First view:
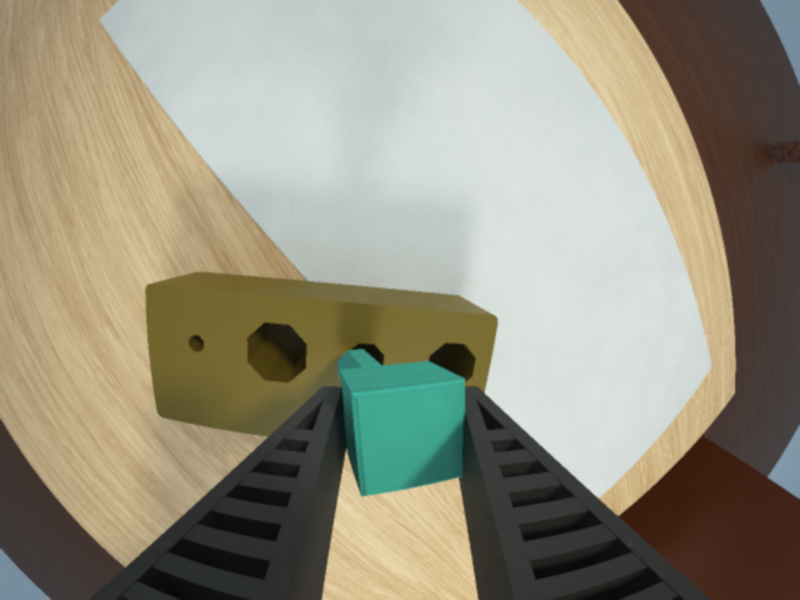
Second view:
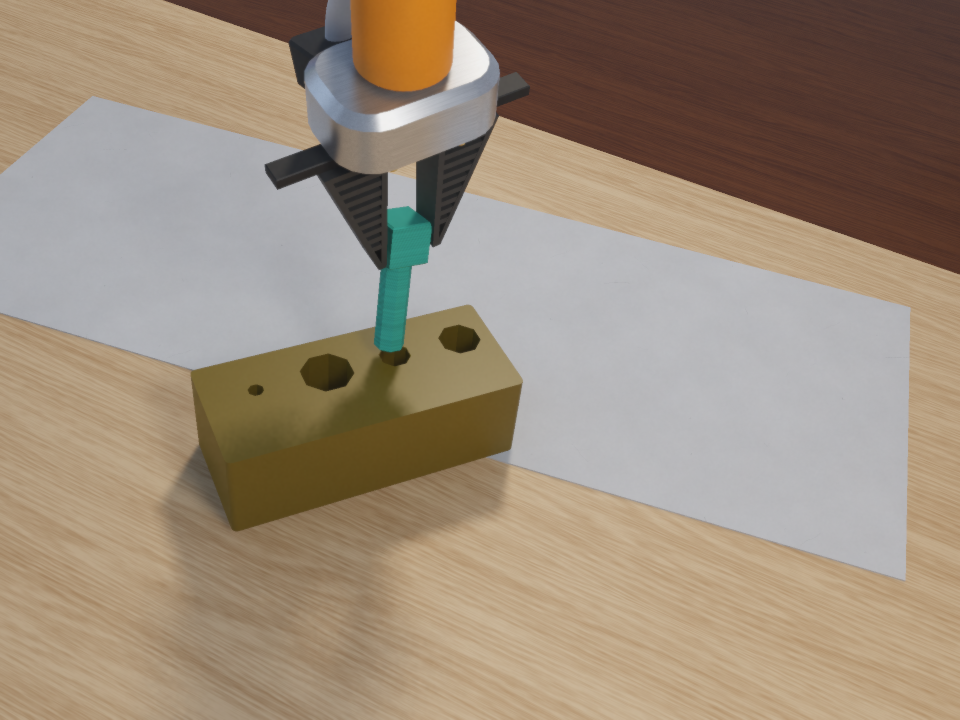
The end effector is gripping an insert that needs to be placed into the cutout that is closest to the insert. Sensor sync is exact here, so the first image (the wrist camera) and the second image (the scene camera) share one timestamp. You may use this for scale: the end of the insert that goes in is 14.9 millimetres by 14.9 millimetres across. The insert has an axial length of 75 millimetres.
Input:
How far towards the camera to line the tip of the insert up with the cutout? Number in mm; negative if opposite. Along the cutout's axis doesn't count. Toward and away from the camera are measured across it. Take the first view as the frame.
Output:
-0.6

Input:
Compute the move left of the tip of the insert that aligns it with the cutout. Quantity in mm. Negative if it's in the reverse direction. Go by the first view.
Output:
-3.9

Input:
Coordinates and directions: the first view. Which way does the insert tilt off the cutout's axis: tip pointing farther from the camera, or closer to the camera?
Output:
farther

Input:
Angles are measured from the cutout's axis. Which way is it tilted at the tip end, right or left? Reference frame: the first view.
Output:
left
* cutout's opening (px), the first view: x=365, y=361
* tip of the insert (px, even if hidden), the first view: x=356, y=367
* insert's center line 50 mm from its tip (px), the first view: x=384, y=404
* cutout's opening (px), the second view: x=394, y=355
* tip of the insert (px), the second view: x=388, y=345
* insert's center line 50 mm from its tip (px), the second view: x=396, y=261
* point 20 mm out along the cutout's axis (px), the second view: x=396, y=327
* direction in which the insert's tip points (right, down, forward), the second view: [-0.13, 0.85, 0.50]
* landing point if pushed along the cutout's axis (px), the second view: x=388, y=356
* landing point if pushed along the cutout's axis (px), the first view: x=355, y=360
